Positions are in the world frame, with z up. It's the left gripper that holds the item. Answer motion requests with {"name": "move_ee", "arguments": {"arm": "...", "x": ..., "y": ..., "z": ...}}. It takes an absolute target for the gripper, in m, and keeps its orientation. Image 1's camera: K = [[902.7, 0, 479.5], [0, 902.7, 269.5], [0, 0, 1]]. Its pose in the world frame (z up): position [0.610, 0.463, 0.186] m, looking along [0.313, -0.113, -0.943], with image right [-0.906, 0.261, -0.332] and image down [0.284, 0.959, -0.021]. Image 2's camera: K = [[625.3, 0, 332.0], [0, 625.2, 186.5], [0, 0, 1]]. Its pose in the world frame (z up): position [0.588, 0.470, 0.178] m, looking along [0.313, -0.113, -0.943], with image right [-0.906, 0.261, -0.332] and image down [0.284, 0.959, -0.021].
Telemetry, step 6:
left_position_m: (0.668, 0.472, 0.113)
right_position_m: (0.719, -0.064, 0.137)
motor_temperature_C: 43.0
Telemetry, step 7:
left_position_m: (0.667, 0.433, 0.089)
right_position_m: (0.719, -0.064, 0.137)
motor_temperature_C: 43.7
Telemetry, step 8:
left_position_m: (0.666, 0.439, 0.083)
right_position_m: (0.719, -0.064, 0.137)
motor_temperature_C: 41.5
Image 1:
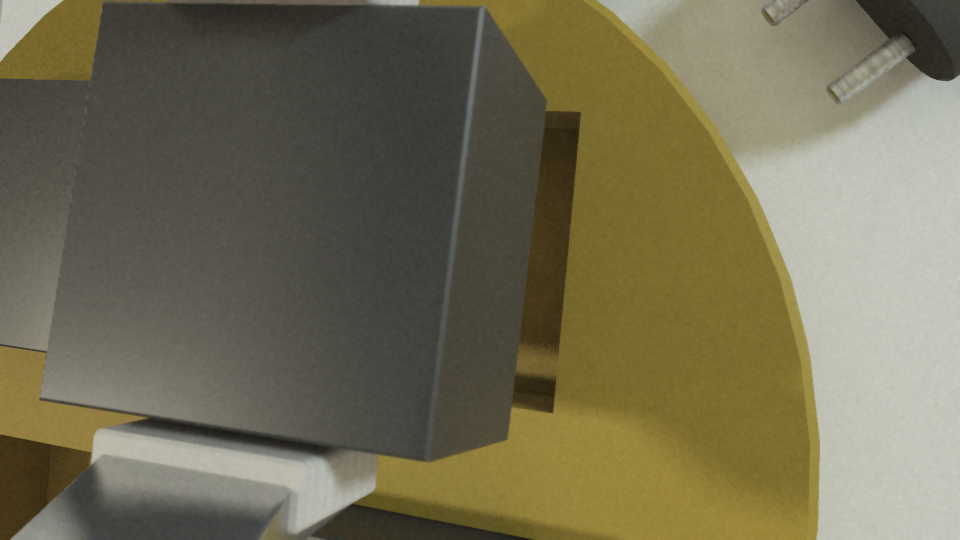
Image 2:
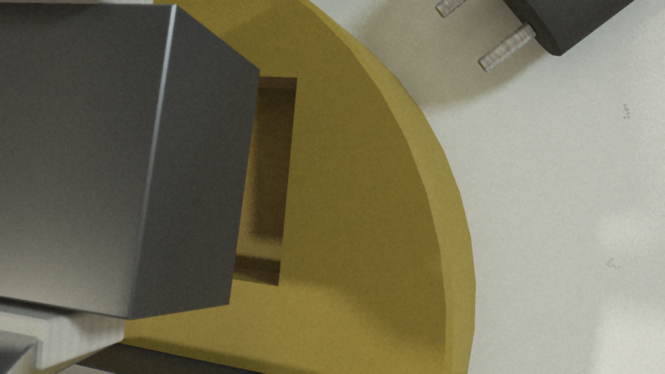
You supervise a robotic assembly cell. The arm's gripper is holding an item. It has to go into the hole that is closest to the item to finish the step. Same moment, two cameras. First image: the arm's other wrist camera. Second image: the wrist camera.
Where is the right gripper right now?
(0.719, -0.064, 0.137)
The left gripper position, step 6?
(0.668, 0.472, 0.113)
